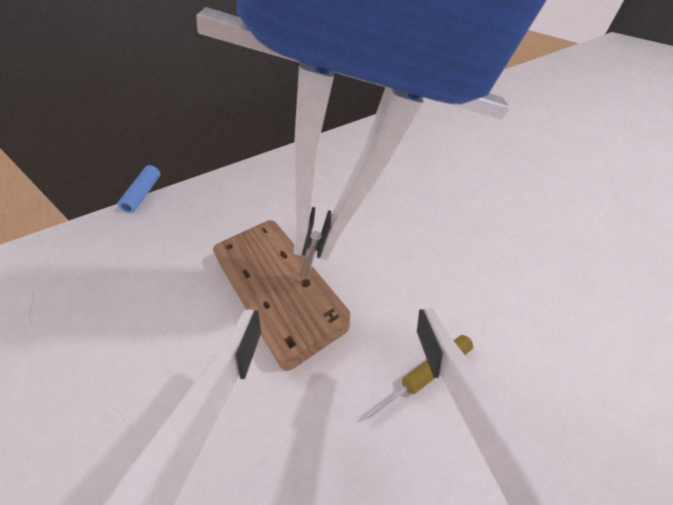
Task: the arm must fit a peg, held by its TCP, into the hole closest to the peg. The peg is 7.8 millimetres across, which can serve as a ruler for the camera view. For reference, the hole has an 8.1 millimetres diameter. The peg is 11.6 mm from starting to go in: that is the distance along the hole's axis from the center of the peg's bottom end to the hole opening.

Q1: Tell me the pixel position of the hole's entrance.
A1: (305, 282)
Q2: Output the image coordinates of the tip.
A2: (304, 274)
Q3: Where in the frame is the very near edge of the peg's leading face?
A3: (304, 278)
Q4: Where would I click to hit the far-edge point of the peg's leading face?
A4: (303, 269)
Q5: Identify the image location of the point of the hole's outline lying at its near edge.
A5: (306, 287)
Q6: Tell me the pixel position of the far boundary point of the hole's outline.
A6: (304, 278)
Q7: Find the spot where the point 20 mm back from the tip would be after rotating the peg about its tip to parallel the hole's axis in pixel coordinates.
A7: (301, 257)
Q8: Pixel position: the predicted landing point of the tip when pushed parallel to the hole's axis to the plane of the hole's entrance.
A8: (305, 282)
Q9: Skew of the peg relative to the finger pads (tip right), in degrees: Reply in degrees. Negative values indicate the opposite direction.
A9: 0.0
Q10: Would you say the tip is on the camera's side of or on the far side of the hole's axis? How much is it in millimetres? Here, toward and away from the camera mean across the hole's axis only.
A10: 0.0 mm
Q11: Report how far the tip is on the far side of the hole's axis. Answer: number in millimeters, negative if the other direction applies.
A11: 0.0
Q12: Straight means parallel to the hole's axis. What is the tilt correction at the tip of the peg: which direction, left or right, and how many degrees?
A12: Right, 14.5°
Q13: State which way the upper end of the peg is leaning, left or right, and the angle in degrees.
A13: Right, 14.5 degrees
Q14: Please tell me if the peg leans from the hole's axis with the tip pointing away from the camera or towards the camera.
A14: away
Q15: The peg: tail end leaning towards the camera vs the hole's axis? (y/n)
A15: yes
